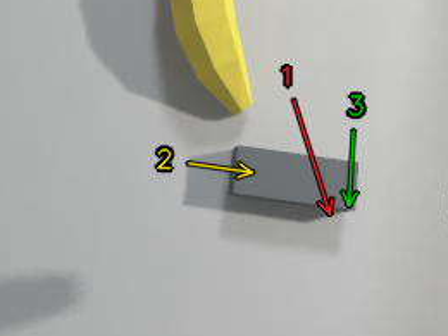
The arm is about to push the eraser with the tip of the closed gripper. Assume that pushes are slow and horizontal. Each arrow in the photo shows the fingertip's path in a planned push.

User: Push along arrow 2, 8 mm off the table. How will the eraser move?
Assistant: It slides along with almost no turn.
